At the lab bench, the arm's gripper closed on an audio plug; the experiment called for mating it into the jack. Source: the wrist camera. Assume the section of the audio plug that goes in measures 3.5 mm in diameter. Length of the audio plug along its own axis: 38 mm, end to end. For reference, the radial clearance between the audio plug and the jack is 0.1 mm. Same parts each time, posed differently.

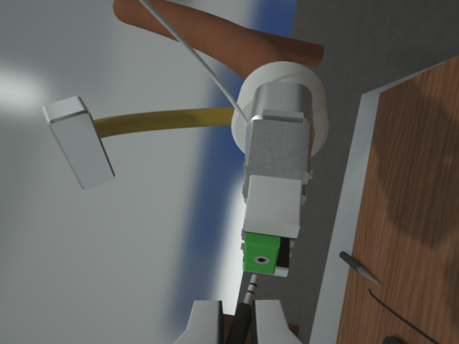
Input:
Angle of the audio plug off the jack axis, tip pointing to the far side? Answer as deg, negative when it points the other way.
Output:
-2

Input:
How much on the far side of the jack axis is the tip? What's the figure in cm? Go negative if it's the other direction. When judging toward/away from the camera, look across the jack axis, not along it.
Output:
-0.14

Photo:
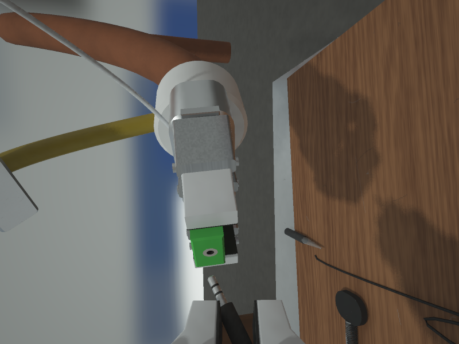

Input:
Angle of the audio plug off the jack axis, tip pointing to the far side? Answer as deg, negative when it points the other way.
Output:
-5

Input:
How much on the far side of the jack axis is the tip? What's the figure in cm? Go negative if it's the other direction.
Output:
-0.29
